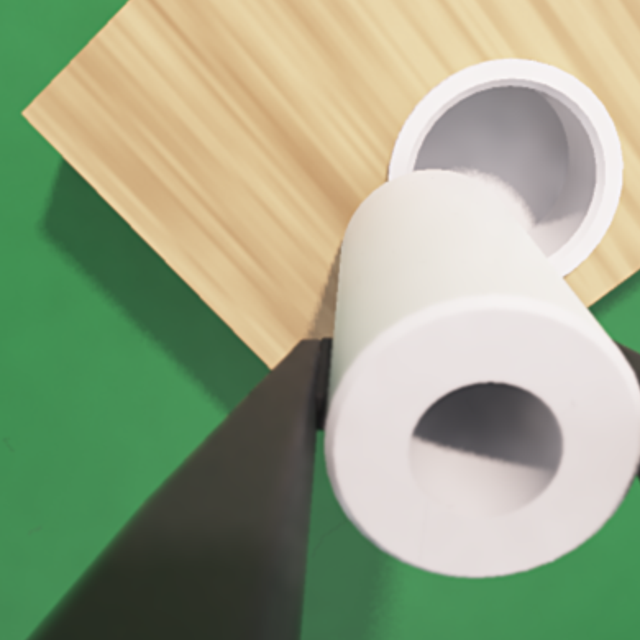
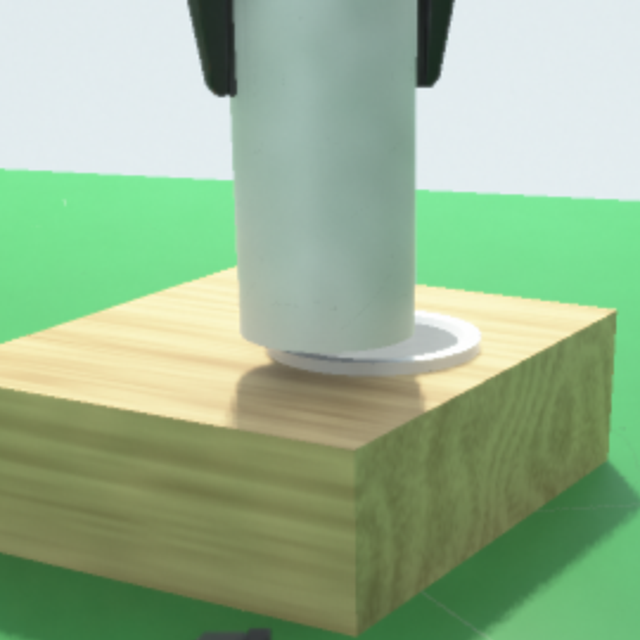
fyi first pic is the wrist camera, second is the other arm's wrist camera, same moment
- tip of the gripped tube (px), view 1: (430, 261)
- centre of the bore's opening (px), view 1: (505, 184)
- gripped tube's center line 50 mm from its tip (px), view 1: (462, 371)
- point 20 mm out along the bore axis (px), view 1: (525, 208)
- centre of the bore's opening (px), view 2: (373, 334)
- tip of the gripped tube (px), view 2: (327, 330)
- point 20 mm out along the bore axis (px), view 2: (372, 229)
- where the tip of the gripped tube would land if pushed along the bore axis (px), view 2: (328, 356)
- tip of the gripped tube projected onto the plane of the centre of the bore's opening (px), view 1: (428, 253)
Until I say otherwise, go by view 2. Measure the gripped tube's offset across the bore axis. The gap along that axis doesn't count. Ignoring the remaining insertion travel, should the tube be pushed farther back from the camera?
Yes.
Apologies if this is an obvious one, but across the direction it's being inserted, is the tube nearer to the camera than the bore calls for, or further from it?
nearer
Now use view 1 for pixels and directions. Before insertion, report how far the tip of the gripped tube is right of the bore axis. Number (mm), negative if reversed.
-13.3
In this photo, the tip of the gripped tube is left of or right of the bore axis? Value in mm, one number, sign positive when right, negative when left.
-13.3
